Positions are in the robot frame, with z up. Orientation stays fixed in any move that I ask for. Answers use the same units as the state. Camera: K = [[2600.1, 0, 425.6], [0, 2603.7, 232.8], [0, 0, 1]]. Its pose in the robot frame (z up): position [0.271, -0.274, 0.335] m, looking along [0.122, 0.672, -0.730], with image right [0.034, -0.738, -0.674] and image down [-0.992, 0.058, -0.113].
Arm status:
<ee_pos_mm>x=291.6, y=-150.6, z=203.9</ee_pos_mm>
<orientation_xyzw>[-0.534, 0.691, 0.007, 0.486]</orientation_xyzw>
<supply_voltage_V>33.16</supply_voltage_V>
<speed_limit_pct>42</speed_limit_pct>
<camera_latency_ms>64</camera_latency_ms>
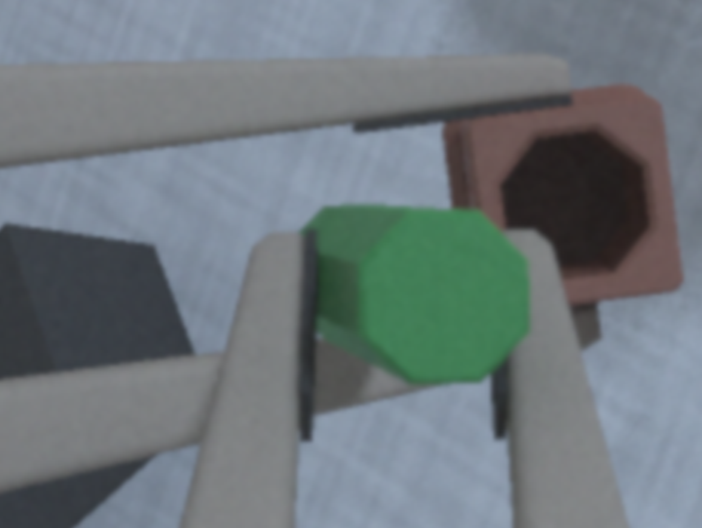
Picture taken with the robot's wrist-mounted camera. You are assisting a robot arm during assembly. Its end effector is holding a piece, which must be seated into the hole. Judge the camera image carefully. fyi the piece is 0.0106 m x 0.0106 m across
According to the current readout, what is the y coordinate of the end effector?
-150.6
